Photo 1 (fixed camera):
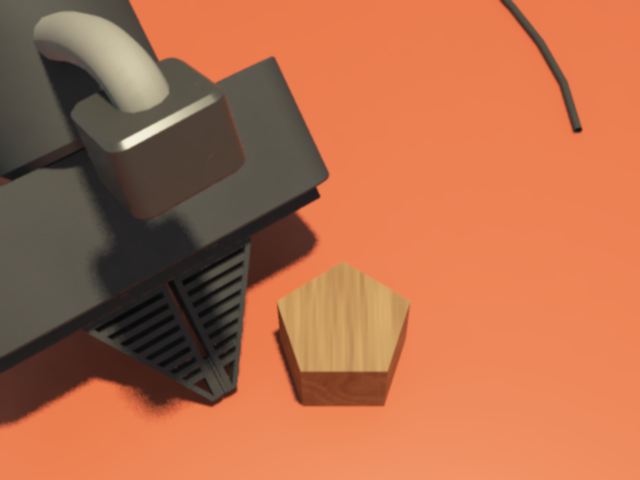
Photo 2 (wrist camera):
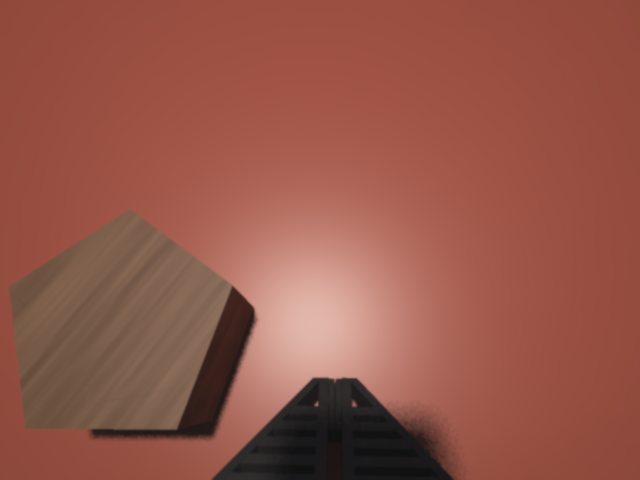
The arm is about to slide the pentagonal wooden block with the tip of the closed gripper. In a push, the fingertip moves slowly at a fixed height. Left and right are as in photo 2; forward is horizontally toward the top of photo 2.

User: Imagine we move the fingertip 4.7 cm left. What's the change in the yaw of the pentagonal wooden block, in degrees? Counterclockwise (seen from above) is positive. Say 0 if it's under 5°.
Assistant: -50

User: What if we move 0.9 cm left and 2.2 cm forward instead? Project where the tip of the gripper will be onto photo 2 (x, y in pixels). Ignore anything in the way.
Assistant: (300, 292)

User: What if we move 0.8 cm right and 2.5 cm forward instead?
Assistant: (367, 282)
